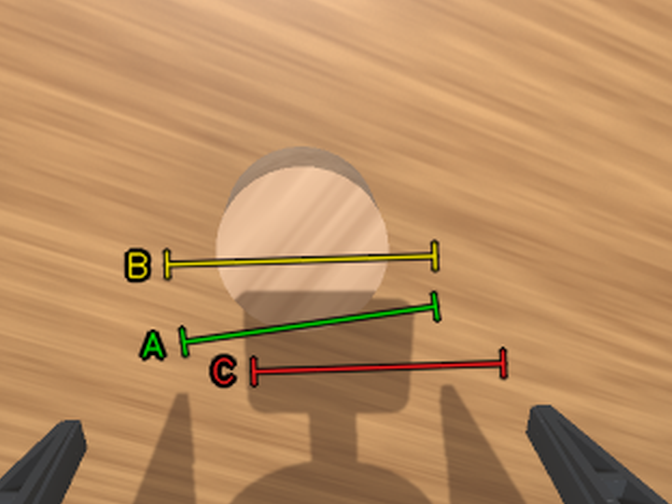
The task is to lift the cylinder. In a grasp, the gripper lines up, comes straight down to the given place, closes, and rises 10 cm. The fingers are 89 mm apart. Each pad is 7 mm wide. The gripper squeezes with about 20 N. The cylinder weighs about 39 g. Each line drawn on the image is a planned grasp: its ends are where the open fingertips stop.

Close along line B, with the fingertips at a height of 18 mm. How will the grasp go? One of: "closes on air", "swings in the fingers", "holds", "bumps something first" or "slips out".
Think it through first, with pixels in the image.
Open fingertips: (167, 264) and (434, 256)
Way in: clear.
The fingers overlap it by 11 mm from their tips.
Width at the pads: 52 mm
Once gripped, the pads press on it about 5° from head-on.
Weight: about 39 g
Center of mass: (301, 239), 6 mm horizontally from the middle of where it's gripped
The pads can hold that.
Answer: holds
